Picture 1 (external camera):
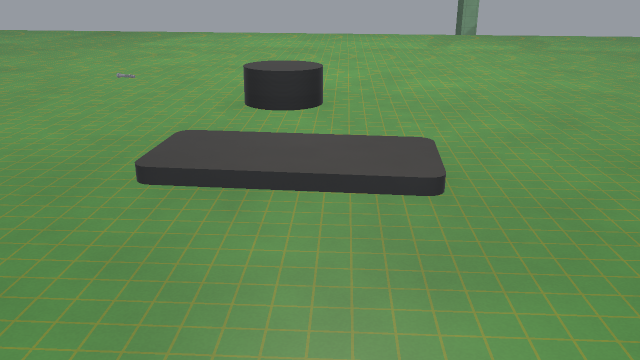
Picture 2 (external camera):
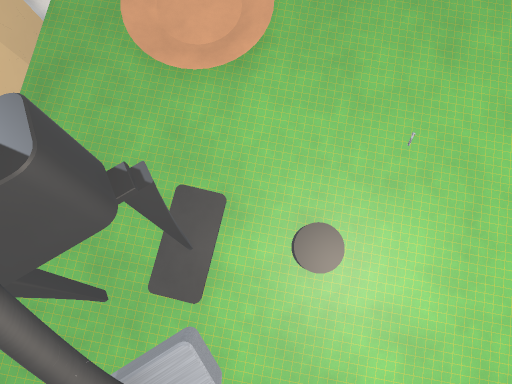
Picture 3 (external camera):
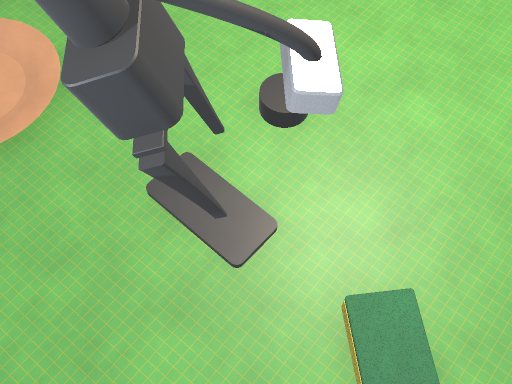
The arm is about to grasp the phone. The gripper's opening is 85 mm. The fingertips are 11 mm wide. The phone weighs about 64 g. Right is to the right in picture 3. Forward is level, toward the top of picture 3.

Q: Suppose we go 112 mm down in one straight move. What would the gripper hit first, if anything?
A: The phone
